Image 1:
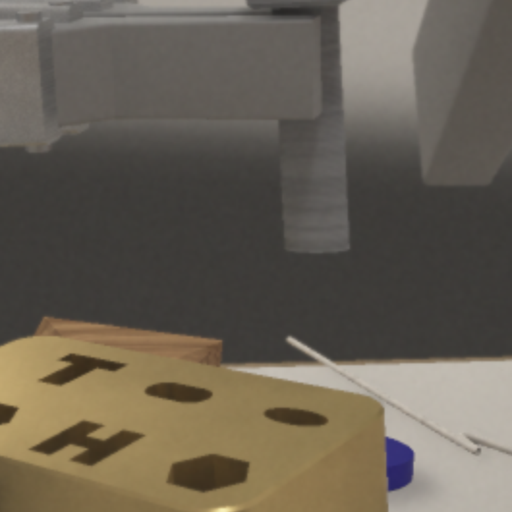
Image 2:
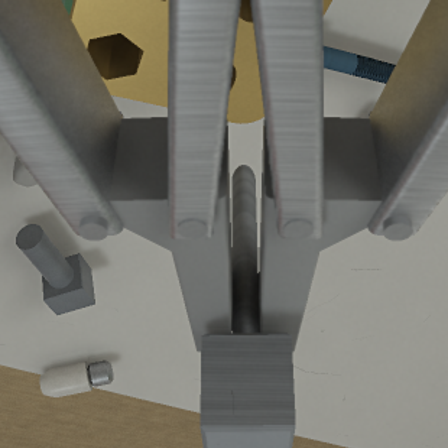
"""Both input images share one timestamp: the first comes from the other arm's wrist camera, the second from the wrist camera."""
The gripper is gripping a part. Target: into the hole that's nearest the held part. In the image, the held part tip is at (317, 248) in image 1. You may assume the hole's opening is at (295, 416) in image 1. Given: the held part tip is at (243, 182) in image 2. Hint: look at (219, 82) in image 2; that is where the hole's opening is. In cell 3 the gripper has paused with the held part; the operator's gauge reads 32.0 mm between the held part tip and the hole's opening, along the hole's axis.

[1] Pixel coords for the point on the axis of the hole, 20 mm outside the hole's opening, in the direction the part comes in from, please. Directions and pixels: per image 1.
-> (289, 318)
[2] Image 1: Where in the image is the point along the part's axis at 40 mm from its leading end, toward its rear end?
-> (306, 35)
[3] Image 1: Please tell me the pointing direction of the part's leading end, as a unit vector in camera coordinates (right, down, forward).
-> [0.08, 0.96, 0.27]
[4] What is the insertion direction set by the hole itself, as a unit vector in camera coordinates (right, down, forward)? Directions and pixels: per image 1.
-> [0.08, 0.96, 0.27]
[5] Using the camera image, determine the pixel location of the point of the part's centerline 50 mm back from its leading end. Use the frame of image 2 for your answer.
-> (246, 370)
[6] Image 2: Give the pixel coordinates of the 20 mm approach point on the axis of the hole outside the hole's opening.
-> (219, 134)
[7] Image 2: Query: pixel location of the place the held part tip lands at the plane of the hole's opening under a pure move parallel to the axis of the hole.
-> (242, 94)
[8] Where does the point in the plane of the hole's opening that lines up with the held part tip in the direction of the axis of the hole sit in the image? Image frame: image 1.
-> (325, 406)
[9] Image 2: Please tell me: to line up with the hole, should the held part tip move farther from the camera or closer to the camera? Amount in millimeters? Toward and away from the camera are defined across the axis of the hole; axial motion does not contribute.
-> closer, 4.5 mm
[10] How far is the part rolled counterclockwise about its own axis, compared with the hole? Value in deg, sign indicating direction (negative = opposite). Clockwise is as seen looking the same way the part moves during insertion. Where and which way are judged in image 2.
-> 20
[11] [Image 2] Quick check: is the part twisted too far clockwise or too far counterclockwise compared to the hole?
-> counterclockwise
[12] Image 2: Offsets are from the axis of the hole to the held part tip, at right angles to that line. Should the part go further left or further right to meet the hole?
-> left
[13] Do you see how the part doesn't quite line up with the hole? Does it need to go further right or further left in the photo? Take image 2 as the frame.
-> It needs to go further left.
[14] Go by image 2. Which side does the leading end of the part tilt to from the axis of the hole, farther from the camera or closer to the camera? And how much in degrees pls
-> 0°
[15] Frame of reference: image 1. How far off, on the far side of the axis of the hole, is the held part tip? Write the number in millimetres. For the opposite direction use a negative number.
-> 4.6
